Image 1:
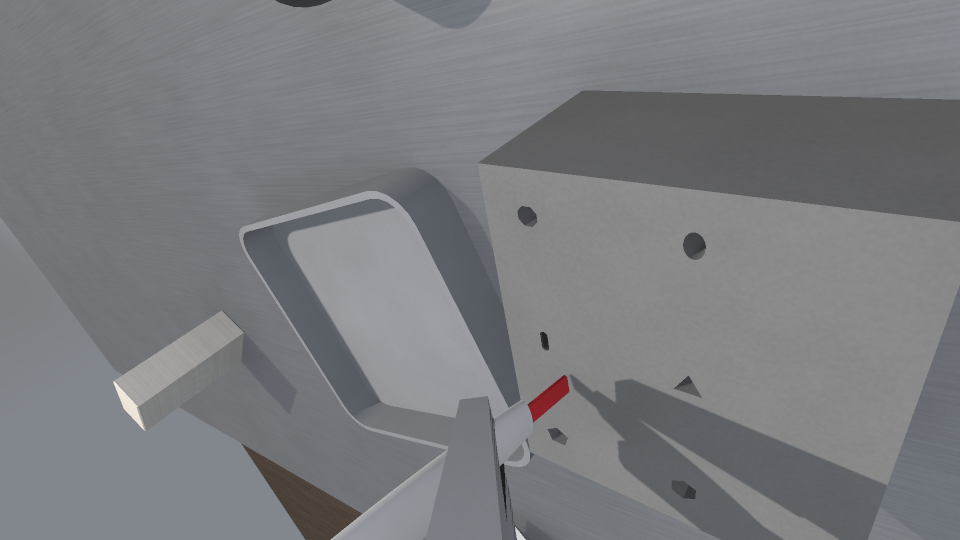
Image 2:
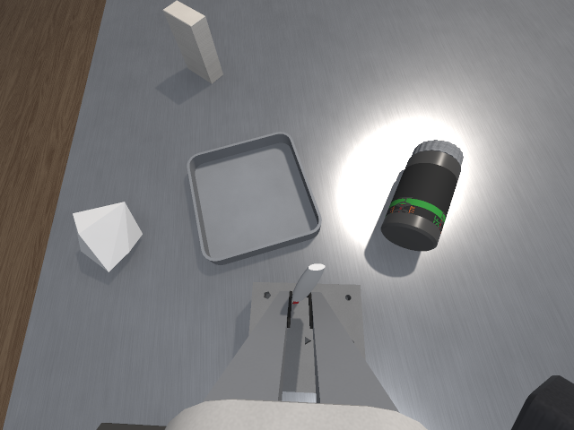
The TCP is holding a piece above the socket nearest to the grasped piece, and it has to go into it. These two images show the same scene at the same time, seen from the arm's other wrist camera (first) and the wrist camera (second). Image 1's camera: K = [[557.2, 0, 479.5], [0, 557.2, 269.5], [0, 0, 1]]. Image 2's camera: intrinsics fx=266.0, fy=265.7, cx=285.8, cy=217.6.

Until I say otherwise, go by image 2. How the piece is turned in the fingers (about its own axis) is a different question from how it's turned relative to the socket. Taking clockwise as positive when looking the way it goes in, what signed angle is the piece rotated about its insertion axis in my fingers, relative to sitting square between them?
-9°

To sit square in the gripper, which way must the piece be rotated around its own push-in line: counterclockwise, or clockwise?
It must be rotated clockwise, by 9 degrees.

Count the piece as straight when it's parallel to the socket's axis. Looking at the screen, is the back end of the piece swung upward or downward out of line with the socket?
upward

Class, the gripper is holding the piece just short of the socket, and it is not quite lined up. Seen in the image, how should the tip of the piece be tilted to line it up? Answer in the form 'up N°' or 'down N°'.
up 7°

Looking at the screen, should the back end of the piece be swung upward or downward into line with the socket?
downward

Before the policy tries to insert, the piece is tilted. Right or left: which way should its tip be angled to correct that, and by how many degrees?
Right, 8 degrees

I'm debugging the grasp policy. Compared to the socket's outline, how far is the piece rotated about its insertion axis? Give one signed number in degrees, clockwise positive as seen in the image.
-9°

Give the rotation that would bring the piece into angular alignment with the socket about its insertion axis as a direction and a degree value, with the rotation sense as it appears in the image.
clockwise 9 deg

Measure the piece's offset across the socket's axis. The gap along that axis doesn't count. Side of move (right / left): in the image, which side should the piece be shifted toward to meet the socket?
Right

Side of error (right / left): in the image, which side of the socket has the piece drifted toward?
Left

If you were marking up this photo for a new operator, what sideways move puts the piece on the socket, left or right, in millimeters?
Right, 8.6 mm

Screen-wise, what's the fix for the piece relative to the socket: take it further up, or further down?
Take it further up on the screen.

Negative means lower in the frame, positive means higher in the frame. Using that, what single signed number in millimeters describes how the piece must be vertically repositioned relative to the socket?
+4.7 mm

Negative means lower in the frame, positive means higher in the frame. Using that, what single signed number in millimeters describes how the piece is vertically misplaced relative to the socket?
-4.7 mm
